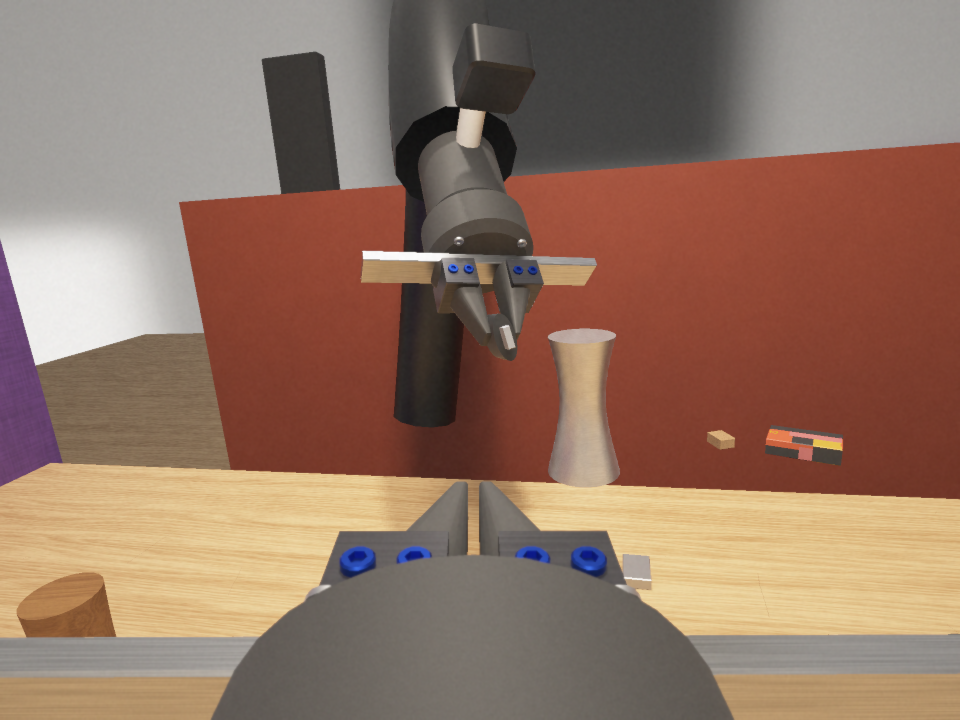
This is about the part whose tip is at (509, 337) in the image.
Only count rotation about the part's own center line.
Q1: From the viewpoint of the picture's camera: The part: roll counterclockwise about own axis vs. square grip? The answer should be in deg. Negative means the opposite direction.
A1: 16
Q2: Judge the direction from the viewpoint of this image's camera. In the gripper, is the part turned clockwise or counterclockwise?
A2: Counterclockwise
